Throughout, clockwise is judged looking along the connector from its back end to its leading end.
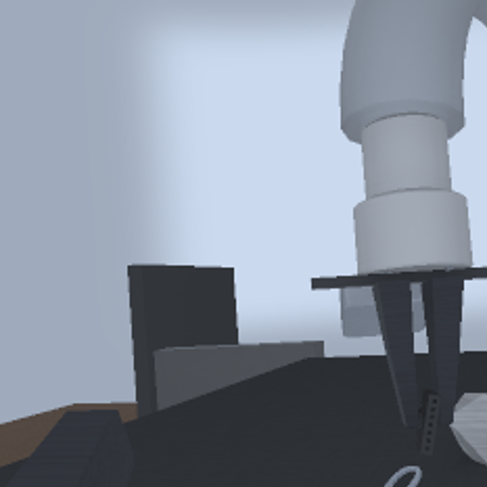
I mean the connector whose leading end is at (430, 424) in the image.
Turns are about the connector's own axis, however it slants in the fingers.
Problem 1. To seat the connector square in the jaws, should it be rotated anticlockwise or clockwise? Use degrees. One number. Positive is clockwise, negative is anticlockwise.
14
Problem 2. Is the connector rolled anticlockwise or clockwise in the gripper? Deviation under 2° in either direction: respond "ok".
Anticlockwise
